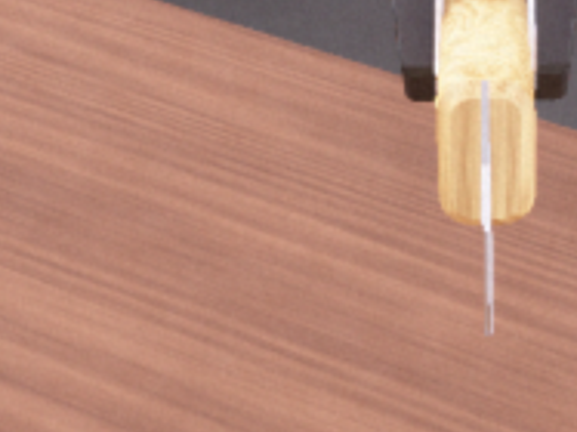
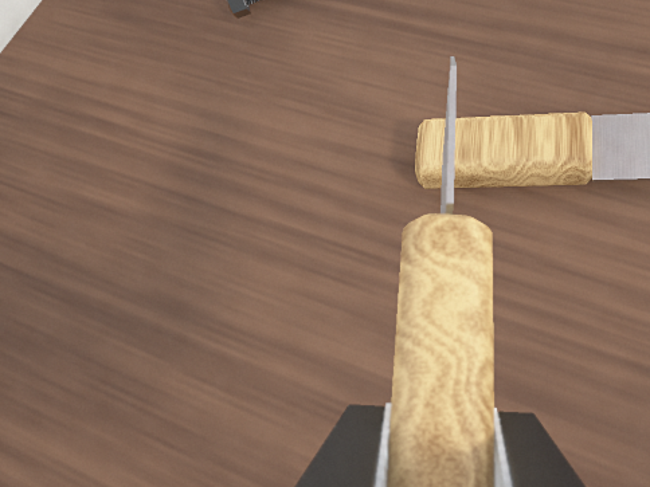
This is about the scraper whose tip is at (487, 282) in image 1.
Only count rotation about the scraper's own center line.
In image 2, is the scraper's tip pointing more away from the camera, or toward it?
Away

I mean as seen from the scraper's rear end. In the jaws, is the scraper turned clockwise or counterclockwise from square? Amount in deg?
0°
